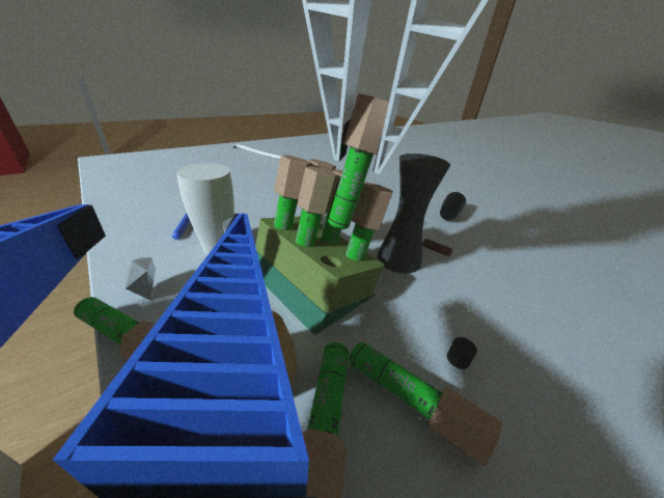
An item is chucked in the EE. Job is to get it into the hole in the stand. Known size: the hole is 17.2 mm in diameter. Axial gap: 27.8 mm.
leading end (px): (338, 225)
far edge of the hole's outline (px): (332, 256)
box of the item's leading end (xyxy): [329, 222, 346, 229]
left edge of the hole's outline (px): (320, 258)
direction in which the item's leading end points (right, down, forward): [-0.28, 0.87, 0.40]
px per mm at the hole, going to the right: 1.3
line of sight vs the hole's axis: 64°
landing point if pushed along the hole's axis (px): (328, 258)
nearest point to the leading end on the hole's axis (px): (340, 228)

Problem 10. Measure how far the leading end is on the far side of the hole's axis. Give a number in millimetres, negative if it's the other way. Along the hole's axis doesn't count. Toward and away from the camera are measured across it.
4

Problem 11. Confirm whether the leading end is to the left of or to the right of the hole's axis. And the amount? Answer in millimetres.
left, 2 mm
